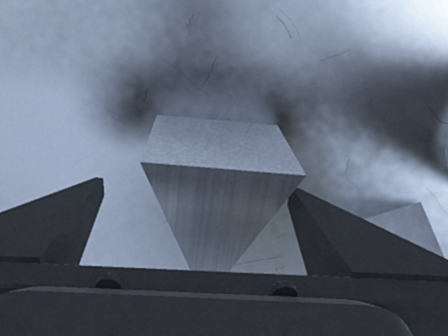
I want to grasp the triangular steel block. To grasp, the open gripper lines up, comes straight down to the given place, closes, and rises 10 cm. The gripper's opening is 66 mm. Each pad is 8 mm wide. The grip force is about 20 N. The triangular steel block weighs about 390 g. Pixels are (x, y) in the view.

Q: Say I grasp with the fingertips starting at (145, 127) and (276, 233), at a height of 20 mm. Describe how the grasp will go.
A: It's held firmly, and lifts cleanly.
